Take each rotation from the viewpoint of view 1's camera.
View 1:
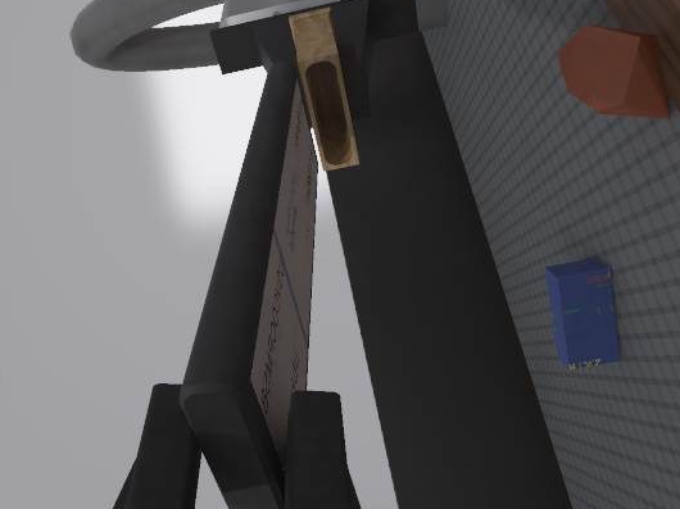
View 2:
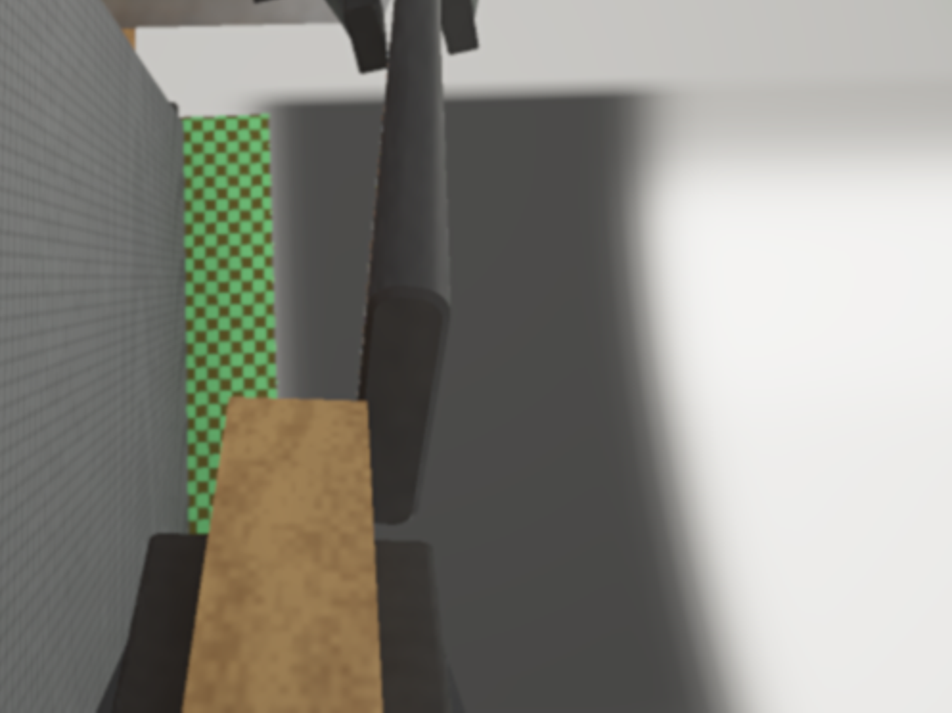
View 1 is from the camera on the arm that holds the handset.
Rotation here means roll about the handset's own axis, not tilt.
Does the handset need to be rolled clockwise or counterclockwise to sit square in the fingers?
clockwise
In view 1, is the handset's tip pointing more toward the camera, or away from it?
away
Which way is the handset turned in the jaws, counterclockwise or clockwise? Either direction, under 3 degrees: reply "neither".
counterclockwise
